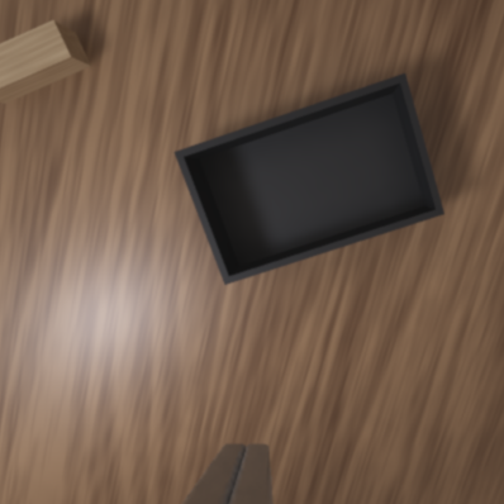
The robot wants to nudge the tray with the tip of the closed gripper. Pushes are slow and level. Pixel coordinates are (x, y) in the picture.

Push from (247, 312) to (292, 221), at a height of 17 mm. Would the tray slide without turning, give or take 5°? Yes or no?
No
